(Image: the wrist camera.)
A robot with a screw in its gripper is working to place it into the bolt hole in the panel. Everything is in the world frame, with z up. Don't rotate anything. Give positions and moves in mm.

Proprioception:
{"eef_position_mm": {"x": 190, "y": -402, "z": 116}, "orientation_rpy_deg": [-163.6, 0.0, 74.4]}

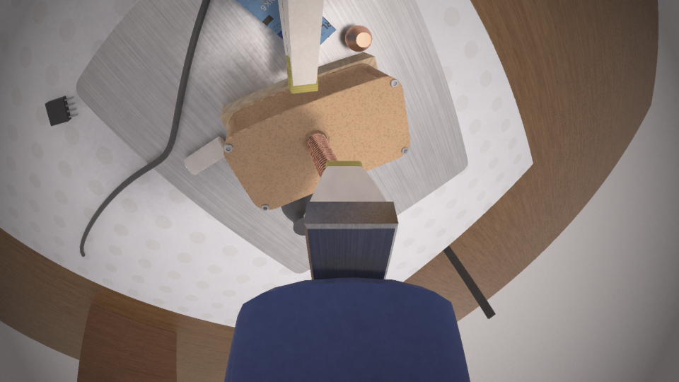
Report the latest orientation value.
[-163.6, 0.0, 74.4]
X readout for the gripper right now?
190
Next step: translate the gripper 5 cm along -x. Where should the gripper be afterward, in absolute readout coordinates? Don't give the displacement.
{"x": 140, "y": -402, "z": 116}
